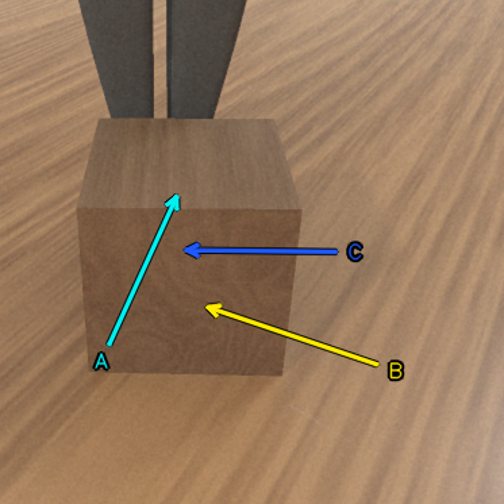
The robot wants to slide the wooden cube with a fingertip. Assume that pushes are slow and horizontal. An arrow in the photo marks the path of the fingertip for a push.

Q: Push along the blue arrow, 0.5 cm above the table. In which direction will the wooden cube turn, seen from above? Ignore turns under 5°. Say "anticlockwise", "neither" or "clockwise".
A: anticlockwise
